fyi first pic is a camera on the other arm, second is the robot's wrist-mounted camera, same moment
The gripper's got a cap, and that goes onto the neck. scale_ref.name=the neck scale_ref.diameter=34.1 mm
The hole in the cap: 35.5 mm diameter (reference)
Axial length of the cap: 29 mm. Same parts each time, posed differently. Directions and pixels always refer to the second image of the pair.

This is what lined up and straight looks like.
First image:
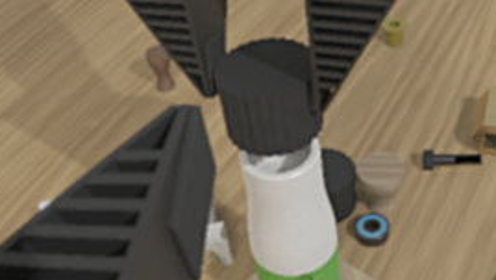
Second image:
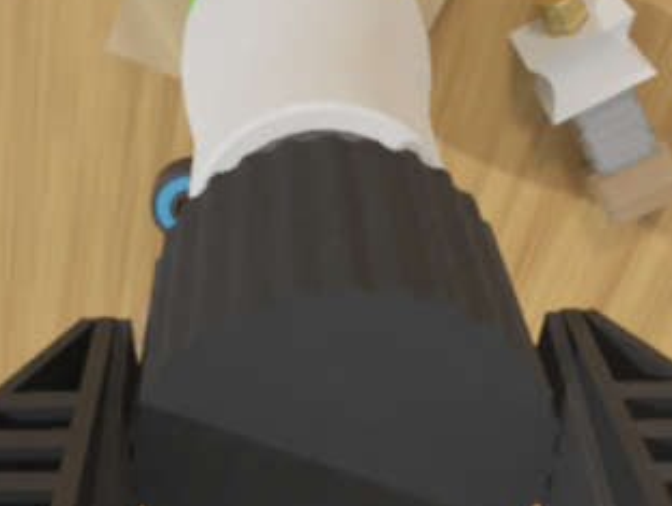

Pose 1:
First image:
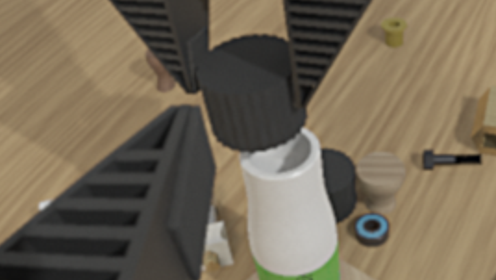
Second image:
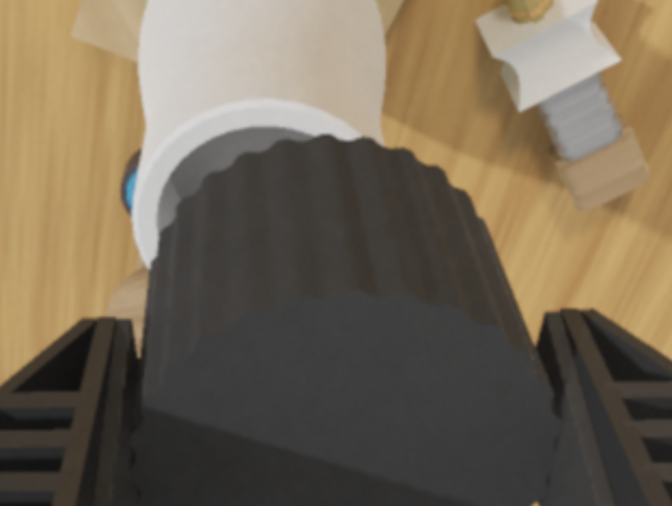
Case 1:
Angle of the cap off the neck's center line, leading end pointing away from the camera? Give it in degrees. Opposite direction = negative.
0.3
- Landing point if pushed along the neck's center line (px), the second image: (315, 220)
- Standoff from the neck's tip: 16.2 mm
